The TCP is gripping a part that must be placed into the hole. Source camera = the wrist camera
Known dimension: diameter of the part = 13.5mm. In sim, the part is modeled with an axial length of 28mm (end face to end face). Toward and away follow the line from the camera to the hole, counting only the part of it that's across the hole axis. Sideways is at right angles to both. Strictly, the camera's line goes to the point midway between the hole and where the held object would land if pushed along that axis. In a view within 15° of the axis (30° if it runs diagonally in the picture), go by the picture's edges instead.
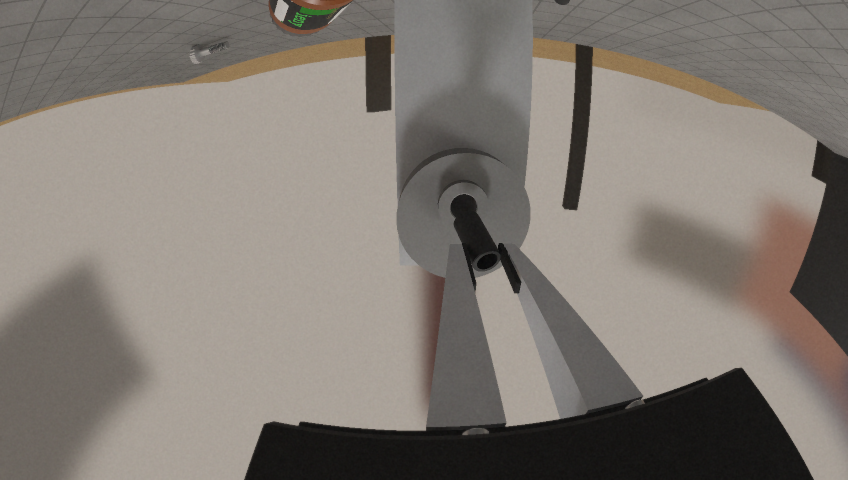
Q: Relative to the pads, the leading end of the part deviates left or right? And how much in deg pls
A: Left, 14 degrees

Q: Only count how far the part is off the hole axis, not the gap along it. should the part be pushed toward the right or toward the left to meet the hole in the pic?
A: toward the right

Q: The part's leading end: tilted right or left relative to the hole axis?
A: Left

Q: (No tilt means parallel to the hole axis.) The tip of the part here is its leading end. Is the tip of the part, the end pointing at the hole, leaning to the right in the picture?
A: No

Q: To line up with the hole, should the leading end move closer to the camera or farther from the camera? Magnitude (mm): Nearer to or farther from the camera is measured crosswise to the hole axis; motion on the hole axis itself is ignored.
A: Closer, 3.1 mm

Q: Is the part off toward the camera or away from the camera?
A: away from the camera

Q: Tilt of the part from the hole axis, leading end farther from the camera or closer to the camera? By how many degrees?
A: Closer, 22 degrees

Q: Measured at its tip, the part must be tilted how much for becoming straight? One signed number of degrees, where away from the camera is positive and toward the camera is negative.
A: +22°
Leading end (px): x=466, y=221
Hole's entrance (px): x=463, y=207
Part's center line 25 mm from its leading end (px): x=485, y=257
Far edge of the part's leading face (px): x=469, y=230
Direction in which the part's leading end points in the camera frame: [-0.23, -0.67, 0.70]
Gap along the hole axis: 11.8 mm
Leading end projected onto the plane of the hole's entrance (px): x=463, y=213
